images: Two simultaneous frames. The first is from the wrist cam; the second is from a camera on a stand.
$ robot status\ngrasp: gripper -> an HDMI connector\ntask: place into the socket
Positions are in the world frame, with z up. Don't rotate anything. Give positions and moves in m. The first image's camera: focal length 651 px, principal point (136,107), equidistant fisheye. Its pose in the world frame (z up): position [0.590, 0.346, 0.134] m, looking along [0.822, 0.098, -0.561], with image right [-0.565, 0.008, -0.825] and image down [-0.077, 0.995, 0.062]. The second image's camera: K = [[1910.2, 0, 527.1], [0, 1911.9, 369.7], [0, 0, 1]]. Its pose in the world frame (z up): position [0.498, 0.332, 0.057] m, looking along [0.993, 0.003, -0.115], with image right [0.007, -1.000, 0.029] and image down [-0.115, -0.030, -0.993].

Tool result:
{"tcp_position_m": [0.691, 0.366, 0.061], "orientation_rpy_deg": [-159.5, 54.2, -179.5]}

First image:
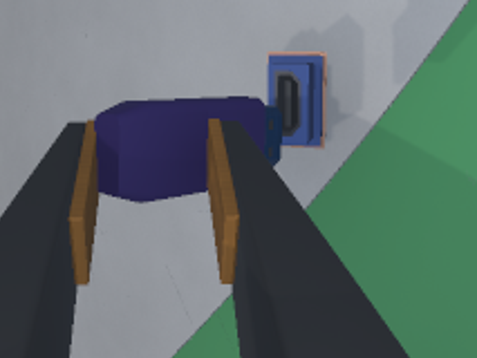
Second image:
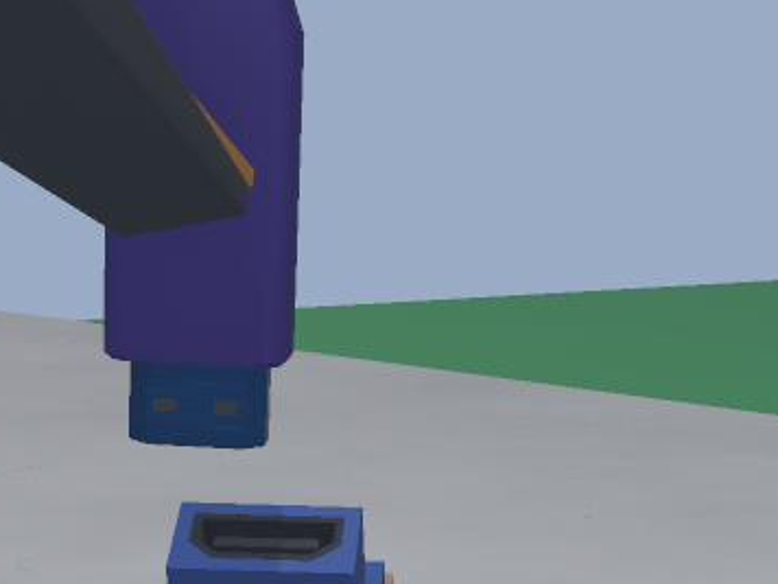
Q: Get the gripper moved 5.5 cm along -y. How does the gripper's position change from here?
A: [0.000, -0.055, 0.000]

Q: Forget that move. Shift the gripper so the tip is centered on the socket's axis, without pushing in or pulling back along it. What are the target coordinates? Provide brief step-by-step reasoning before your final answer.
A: Now at [0.691, 0.366, 0.061]
Move by [-0.001, -0.006, 0.000]
x: 0.691 - 0.001 = 0.690
y: 0.366 - 0.006 = 0.360
z: 0.061 + 0.000 = 0.061
Final answer: [0.690, 0.360, 0.061]
